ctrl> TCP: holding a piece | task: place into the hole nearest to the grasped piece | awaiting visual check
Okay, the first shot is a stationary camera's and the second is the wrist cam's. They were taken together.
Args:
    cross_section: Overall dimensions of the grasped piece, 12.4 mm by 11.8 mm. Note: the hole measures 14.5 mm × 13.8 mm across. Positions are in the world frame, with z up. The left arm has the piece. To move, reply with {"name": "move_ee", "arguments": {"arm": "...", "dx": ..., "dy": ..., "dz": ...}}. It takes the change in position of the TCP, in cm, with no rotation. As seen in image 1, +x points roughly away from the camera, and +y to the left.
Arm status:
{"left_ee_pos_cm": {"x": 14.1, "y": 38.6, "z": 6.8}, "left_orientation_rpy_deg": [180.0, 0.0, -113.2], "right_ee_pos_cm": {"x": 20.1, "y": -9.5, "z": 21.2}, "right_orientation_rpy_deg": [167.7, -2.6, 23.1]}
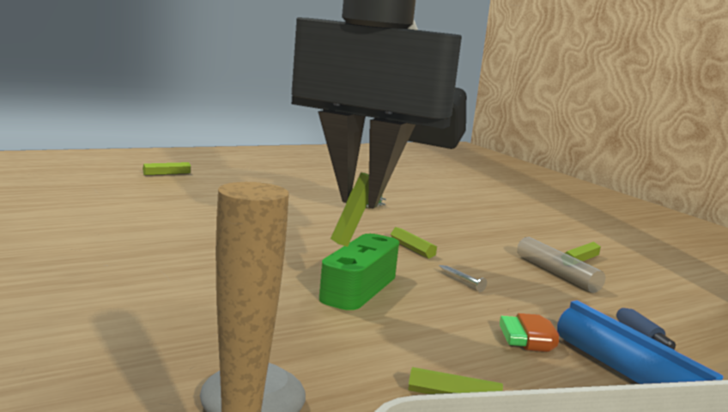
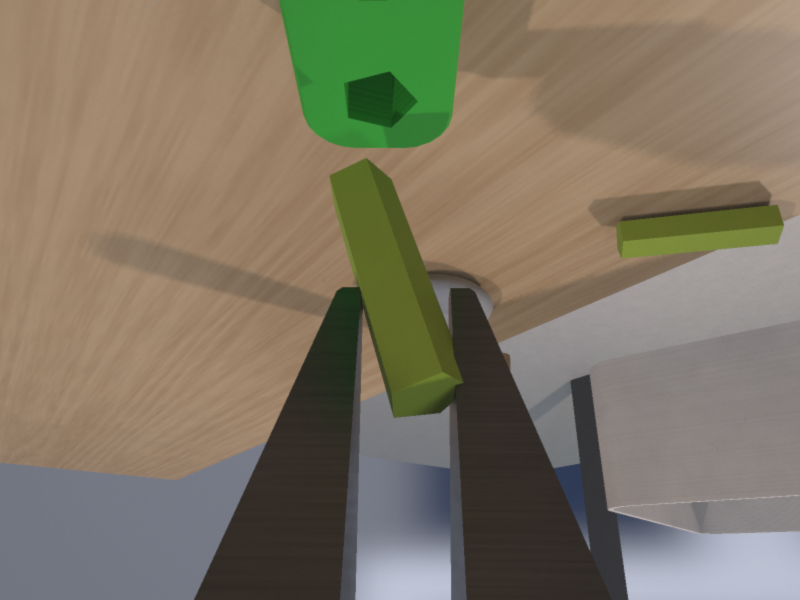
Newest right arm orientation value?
[167.7, -2.6, 23.1]
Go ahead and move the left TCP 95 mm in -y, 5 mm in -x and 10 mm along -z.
{"name": "move_ee", "arguments": {"arm": "left", "dx": -0.5, "dy": -9.5, "dz": -1.0}}
